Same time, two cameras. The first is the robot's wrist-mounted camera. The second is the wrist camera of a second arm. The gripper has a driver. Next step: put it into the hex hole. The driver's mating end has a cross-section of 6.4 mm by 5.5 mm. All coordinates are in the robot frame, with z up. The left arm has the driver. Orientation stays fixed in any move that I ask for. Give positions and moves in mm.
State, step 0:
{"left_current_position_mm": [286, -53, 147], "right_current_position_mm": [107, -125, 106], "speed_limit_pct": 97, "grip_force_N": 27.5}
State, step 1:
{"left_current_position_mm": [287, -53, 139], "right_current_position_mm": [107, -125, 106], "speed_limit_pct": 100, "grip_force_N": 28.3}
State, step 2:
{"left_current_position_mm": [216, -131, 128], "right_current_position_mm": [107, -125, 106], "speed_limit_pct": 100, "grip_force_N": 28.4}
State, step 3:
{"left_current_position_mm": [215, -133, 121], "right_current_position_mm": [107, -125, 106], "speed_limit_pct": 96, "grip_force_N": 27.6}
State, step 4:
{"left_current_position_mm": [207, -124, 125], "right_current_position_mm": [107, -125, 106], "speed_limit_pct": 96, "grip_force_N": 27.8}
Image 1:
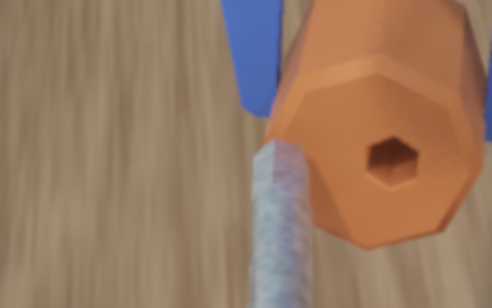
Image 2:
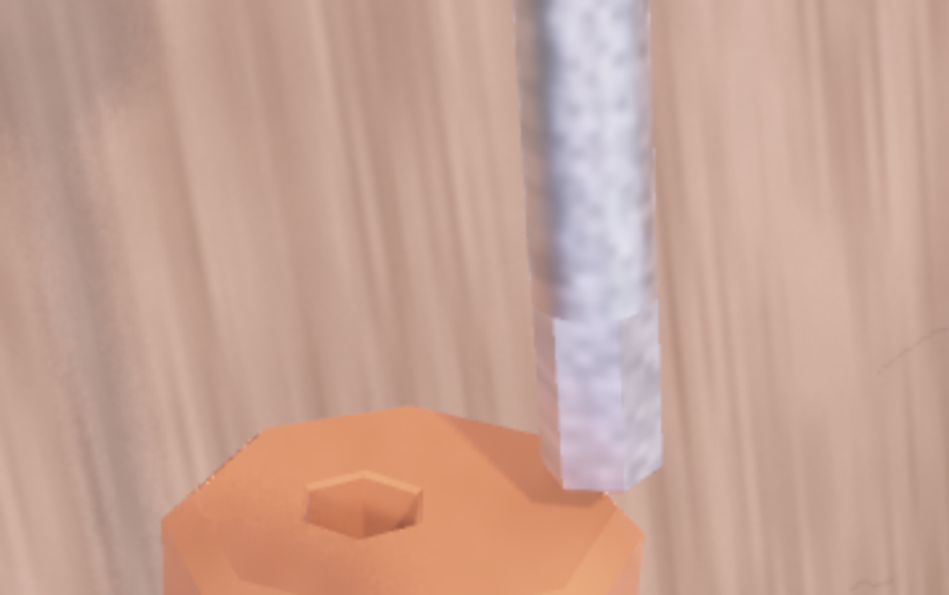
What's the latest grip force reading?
27.8 N

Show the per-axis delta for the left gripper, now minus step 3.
[-8, 9, 4]

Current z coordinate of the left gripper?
125
